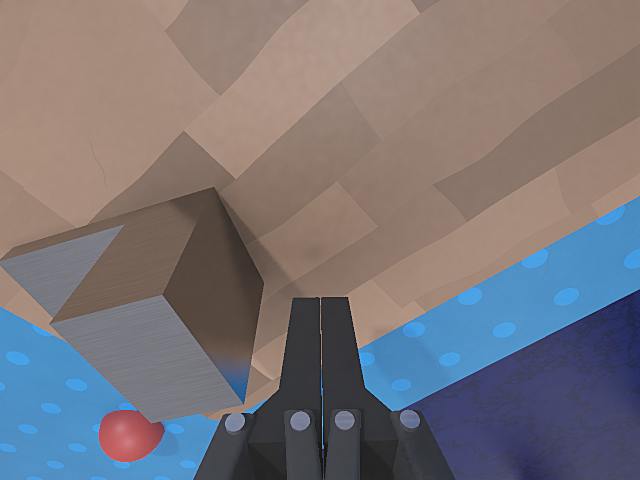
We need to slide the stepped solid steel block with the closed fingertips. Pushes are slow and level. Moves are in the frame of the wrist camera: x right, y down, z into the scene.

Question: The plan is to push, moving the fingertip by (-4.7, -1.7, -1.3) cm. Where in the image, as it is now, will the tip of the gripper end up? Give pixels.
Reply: (172, 274)

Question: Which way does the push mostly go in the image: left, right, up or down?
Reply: left

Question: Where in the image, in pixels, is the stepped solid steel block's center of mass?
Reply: (163, 293)

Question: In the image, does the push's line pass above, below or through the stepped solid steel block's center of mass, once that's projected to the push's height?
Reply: Above it

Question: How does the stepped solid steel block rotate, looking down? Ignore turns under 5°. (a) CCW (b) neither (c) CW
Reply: a
